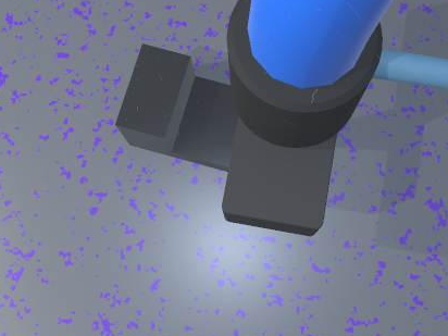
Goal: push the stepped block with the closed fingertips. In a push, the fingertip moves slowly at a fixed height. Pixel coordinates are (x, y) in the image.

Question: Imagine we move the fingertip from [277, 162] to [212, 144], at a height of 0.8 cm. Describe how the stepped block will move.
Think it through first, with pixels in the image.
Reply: In the image, it goes mostly left.
The center of mass is at [176, 109]. Projected to the push's height, it's at [178, 115].
The push's line passes below the center of mass.
Pushing left, below the center of mass, turns it clockwise.
Answer: It slides, and turns clockwise by about 5° (seen from above).
